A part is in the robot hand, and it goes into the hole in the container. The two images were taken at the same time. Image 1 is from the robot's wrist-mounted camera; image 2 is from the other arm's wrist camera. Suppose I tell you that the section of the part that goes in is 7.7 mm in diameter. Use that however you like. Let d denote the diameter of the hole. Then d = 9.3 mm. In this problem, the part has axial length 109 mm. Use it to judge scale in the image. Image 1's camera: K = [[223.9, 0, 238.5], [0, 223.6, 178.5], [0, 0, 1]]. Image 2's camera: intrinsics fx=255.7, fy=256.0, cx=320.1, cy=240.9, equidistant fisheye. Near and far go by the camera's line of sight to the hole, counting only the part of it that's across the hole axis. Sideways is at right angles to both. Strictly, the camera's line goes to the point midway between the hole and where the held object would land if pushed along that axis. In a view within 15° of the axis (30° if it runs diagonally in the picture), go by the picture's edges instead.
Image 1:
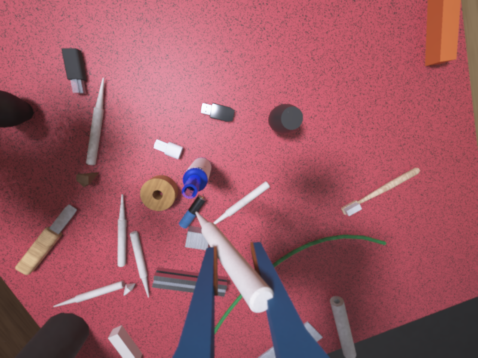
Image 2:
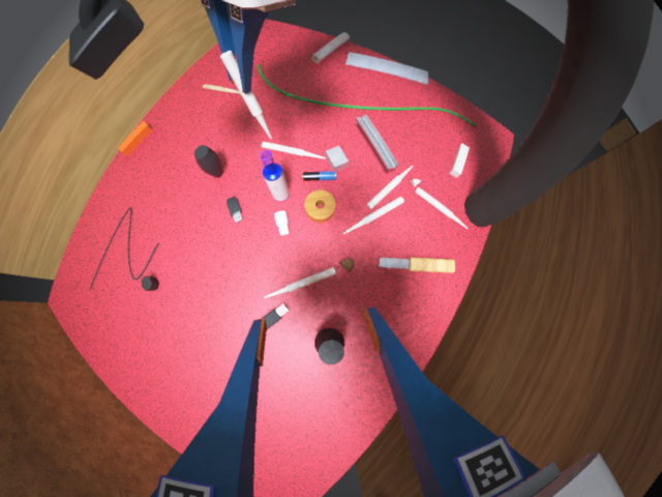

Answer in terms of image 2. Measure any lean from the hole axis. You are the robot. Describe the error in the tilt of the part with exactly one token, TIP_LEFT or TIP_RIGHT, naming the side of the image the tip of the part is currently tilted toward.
TIP_RIGHT

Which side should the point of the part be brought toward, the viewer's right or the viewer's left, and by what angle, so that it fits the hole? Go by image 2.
The viewer's left, 7.6°

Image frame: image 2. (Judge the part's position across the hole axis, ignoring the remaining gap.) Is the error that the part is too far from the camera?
Yes

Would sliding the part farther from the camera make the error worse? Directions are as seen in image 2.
Yes

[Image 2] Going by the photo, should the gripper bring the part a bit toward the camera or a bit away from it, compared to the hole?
A bit toward the camera, 10 mm.

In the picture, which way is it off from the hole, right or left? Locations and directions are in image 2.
right

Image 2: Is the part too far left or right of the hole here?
right

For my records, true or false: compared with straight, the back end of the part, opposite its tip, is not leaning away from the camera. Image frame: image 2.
False
